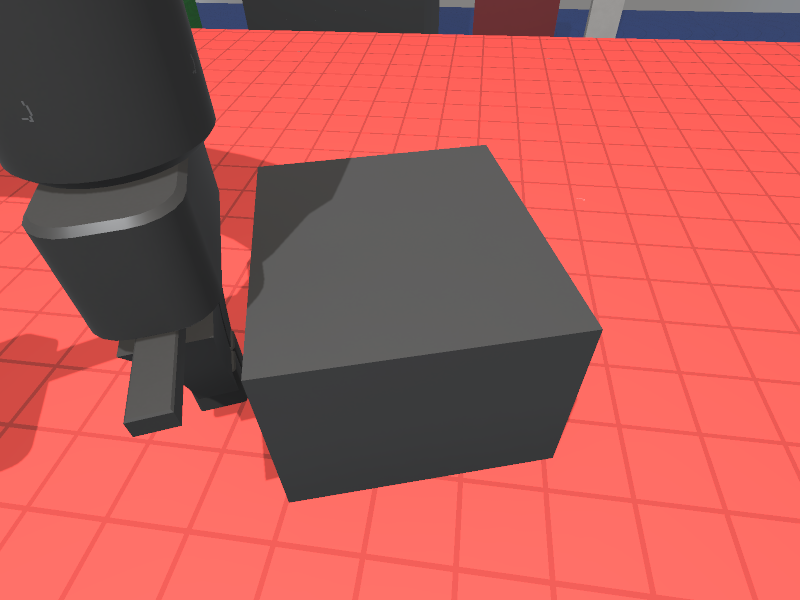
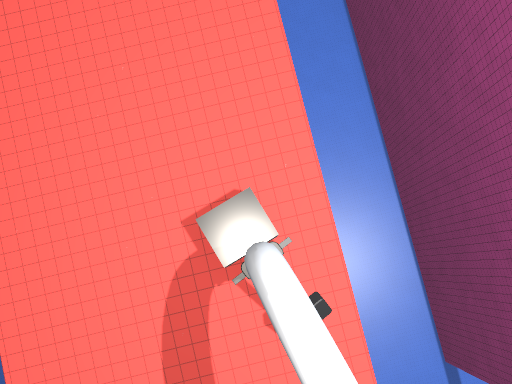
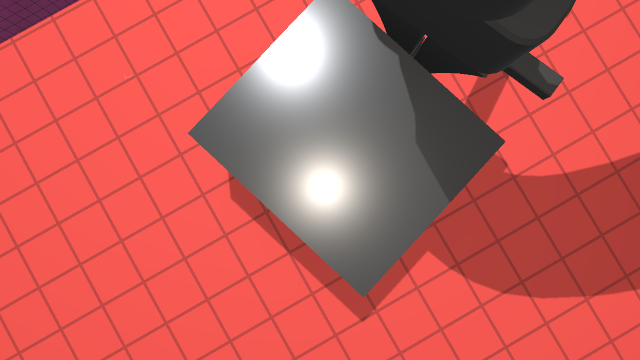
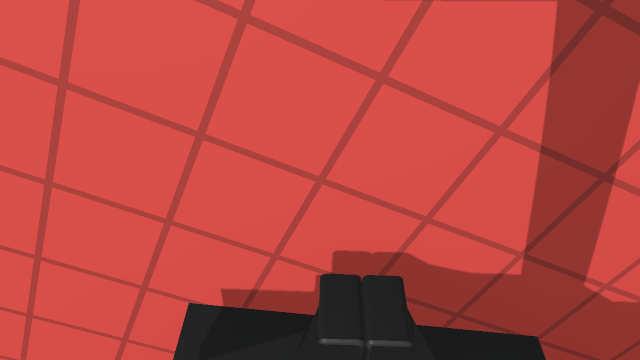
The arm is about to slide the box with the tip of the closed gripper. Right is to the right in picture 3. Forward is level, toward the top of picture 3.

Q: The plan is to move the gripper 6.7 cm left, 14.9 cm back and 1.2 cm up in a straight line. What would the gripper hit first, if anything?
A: The box
